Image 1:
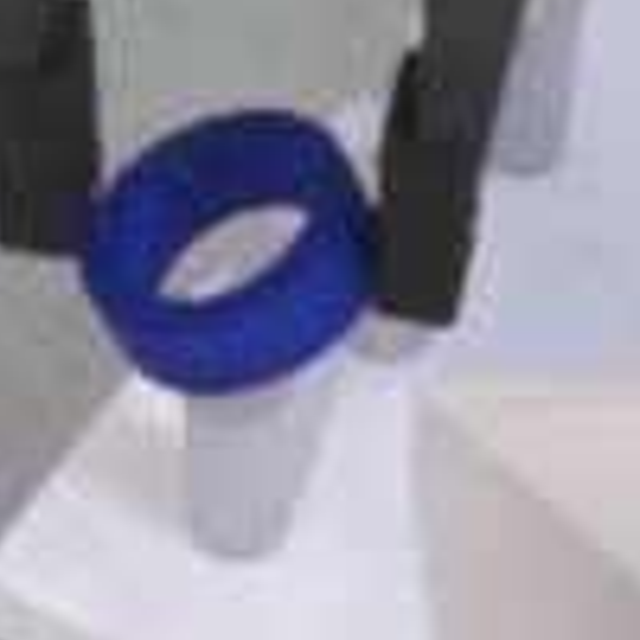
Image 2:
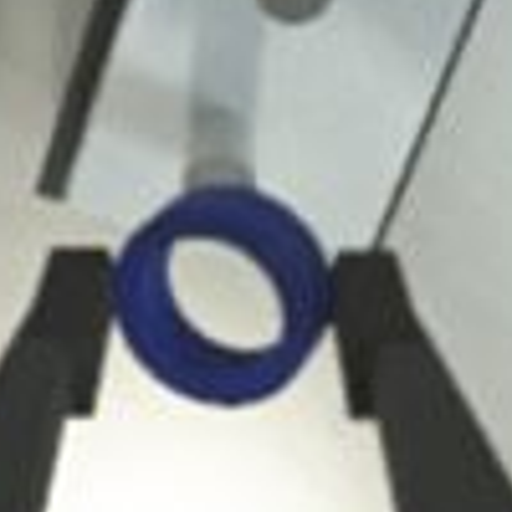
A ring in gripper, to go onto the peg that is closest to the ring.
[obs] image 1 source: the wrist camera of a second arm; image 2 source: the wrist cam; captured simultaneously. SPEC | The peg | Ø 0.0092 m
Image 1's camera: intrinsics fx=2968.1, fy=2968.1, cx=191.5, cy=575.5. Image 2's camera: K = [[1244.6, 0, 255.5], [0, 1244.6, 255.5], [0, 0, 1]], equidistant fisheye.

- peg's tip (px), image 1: (237, 382)
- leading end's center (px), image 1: (250, 285)
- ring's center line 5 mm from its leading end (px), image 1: (226, 243)
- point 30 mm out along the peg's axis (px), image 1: (236, 141)
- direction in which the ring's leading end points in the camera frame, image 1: [0.37, 0.57, 0.73]
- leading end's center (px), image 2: (236, 281)
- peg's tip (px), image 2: (219, 190)
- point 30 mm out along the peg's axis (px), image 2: (217, 294)
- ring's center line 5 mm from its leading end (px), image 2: (218, 300)
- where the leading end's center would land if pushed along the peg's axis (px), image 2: (235, 221)
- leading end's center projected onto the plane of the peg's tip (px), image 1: (250, 423)
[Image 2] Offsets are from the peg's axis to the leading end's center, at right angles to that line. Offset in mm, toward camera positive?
-3.9 mm
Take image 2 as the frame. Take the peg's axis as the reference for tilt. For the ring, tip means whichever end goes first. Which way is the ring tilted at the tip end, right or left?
Right
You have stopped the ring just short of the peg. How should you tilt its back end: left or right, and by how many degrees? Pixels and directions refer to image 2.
Right, 21°
